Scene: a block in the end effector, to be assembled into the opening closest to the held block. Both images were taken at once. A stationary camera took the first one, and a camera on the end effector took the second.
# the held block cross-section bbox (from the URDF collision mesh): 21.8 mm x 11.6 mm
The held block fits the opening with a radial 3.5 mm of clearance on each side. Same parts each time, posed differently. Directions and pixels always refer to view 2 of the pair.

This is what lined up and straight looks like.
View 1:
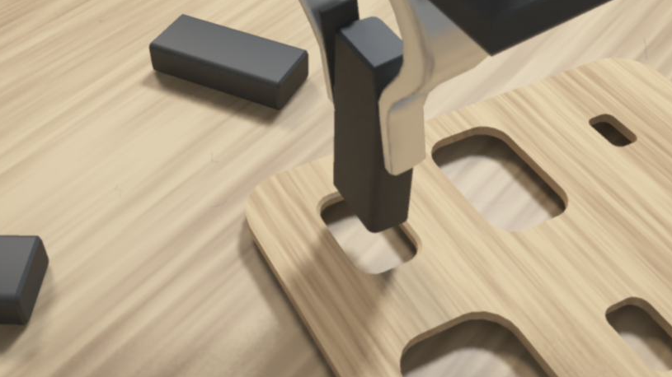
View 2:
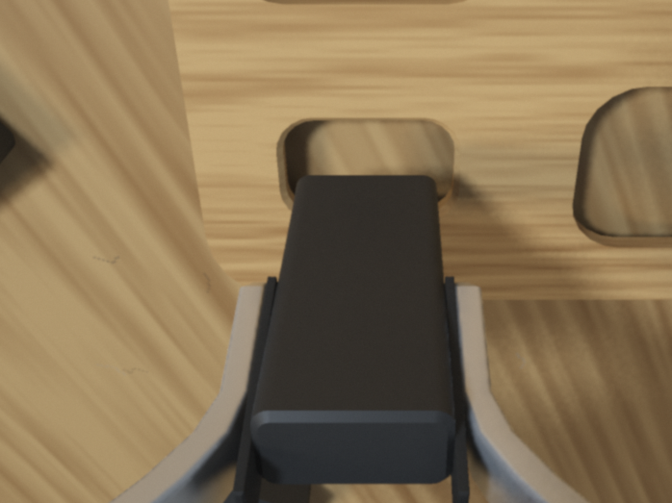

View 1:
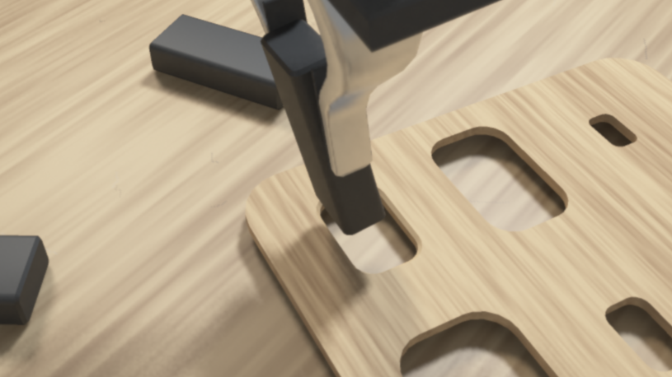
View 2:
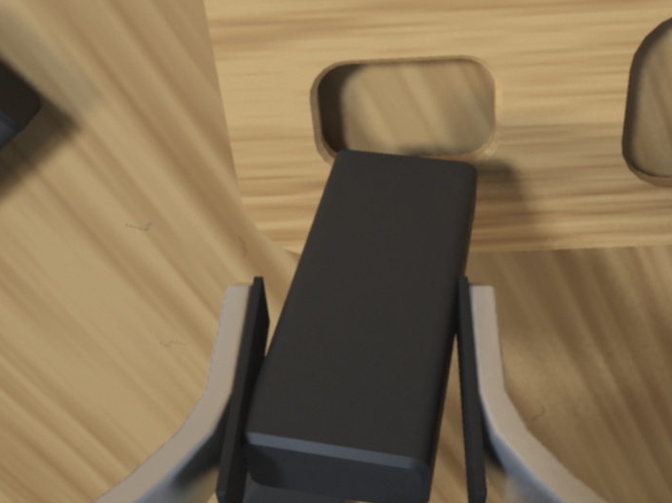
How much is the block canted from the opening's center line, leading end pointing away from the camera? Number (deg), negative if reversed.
-12
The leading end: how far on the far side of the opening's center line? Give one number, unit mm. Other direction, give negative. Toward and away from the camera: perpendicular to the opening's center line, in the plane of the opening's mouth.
5.6
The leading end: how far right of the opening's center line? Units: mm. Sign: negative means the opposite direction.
-0.2
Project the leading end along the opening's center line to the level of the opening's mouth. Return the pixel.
[406, 147]
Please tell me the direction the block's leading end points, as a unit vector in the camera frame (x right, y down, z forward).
[0.18, -0.70, 0.70]

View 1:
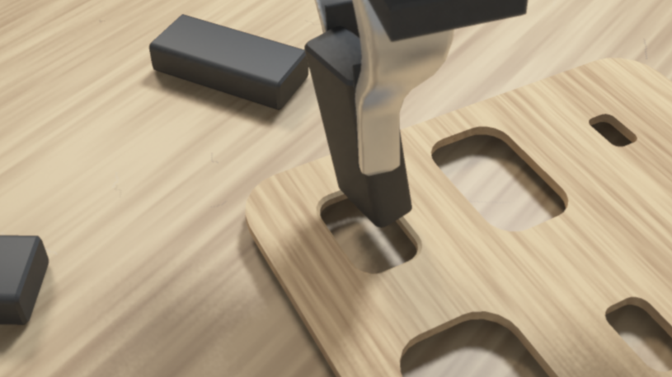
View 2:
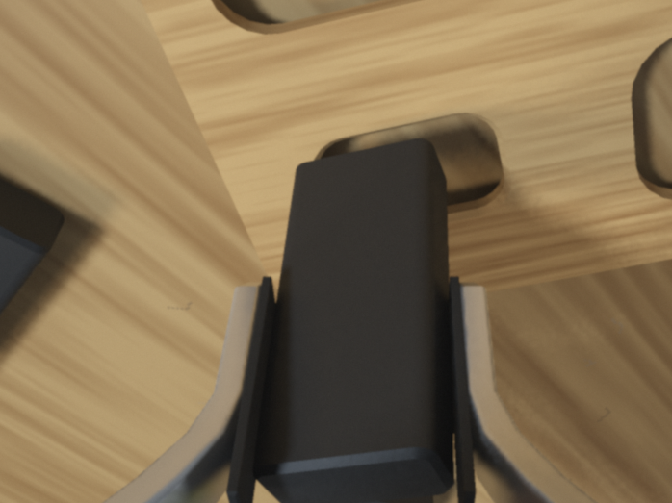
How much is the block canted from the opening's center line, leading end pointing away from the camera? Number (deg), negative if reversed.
-10
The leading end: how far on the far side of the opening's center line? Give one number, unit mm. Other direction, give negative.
-3.8
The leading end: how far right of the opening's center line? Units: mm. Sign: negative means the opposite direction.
-6.4
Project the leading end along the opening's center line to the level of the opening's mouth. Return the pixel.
[371, 160]
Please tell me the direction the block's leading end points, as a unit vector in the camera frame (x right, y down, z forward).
[0.02, -0.74, 0.67]

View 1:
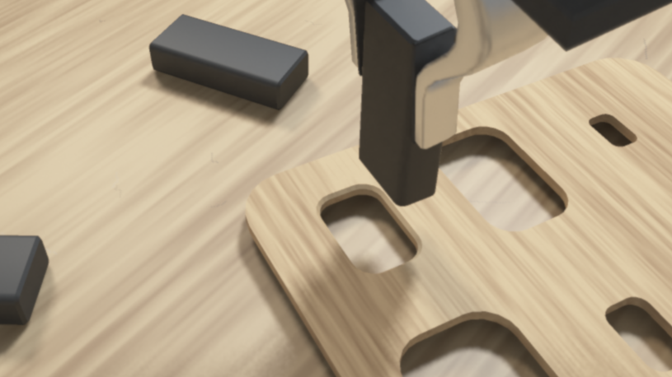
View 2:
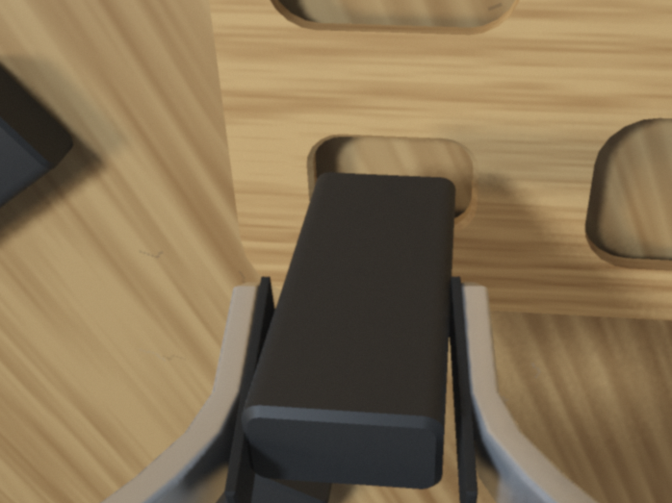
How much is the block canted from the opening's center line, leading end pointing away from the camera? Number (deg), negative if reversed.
0
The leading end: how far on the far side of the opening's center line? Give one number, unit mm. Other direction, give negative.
-7.1
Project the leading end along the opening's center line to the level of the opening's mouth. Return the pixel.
[395, 152]
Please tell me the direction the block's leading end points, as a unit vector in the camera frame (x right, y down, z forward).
[0.09, -0.55, 0.83]

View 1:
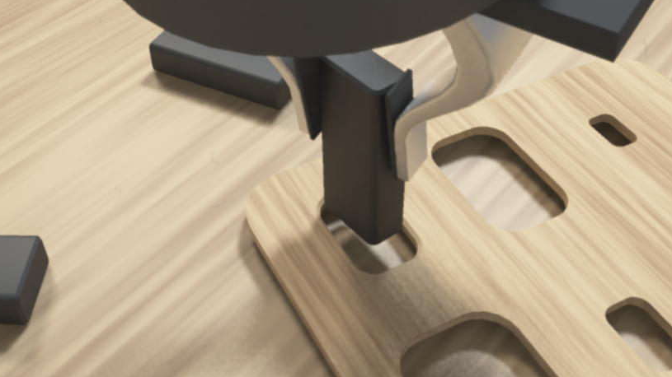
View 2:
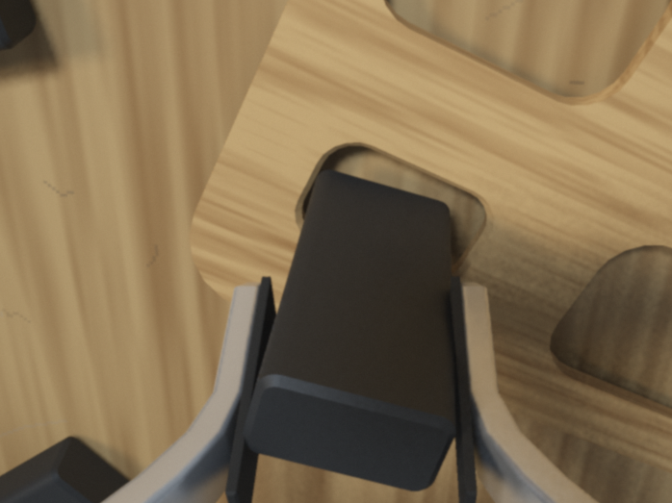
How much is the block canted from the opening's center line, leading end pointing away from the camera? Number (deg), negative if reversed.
1
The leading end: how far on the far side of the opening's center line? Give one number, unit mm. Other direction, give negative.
-1.5
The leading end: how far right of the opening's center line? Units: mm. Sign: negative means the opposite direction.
-2.7
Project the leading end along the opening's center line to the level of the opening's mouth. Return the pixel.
[377, 211]
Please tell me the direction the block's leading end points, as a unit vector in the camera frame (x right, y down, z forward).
[0.04, -0.48, 0.88]

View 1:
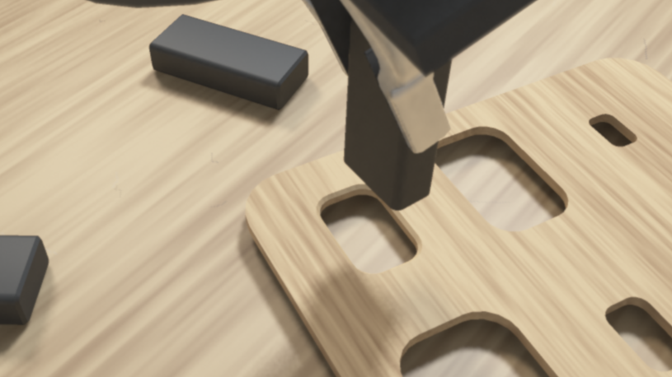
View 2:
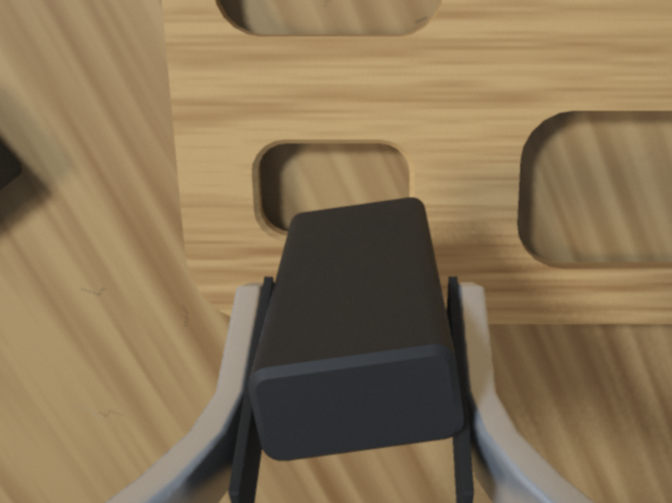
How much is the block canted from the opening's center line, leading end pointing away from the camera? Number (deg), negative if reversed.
0
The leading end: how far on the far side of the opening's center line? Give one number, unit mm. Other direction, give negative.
-1.4
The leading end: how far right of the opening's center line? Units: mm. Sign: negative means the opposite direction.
6.0
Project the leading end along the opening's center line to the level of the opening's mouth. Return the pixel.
[366, 190]
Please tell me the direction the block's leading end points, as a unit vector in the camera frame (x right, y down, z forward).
[-0.03, -0.33, 0.94]
